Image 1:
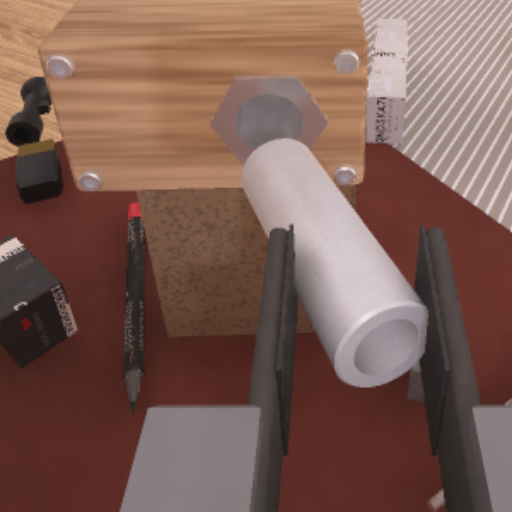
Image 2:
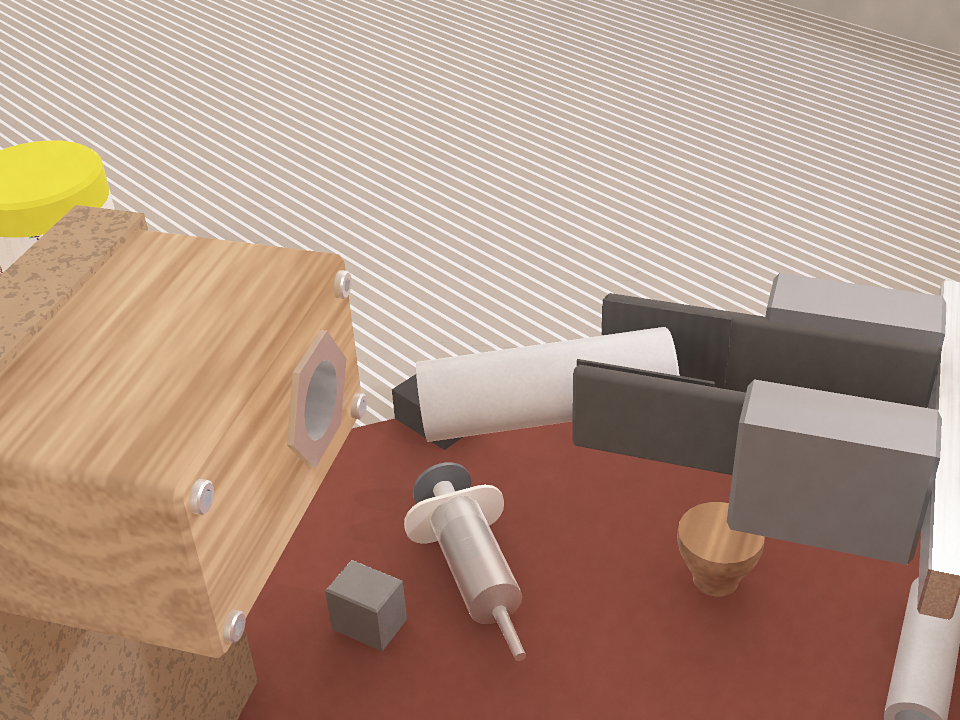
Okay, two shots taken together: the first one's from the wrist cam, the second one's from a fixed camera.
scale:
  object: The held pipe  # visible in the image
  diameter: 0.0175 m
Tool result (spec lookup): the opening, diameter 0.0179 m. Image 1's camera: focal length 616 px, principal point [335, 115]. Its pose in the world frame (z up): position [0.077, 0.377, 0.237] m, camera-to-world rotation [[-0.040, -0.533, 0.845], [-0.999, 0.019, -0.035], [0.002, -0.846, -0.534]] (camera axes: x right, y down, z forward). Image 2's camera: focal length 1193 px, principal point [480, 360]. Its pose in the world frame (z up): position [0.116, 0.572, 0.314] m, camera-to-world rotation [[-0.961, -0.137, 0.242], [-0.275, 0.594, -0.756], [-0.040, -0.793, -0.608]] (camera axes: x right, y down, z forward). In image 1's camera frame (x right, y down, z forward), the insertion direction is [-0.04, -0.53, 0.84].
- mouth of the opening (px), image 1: [269, 123]
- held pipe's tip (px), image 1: [278, 172]
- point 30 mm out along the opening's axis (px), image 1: [262, 198]
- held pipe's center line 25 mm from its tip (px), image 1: [318, 236]
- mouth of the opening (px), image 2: [321, 400]
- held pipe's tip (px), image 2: [422, 401]
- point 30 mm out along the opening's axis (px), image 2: [451, 420]
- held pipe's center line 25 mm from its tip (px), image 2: [536, 385]
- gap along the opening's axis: 22 mm
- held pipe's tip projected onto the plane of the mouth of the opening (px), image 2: [326, 387]
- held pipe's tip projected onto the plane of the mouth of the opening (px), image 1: [281, 119]

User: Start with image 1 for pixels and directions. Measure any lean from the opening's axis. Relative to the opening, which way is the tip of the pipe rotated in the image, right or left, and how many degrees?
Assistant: Left, 19.8 degrees

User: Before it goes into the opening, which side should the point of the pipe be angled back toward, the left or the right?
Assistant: It should be angled back toward the right.

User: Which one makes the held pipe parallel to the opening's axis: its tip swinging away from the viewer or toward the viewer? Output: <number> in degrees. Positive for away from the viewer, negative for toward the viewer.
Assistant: -7.1

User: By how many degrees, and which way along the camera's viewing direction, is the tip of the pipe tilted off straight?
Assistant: 7.1° away from the camera

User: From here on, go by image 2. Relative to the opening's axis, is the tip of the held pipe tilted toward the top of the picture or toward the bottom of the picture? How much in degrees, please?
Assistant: 16.8° down

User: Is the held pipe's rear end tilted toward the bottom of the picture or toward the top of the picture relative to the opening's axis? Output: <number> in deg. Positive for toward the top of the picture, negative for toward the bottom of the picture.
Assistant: 16.8
